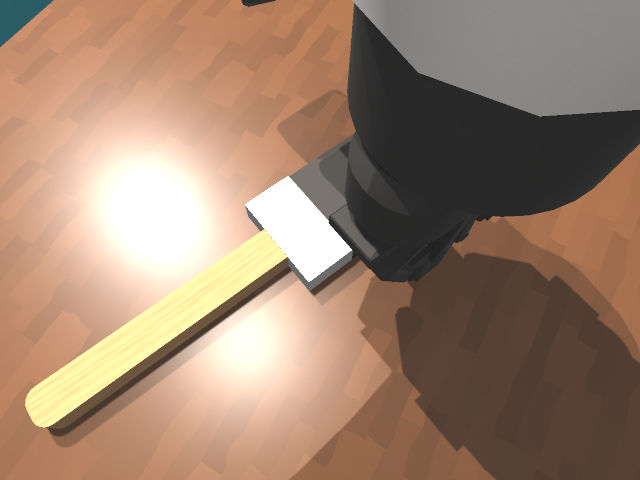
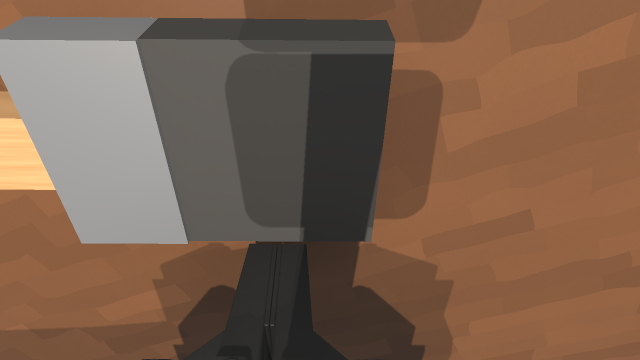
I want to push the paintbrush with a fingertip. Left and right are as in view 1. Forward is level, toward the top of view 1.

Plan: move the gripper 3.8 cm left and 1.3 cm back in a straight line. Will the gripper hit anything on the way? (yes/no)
yes
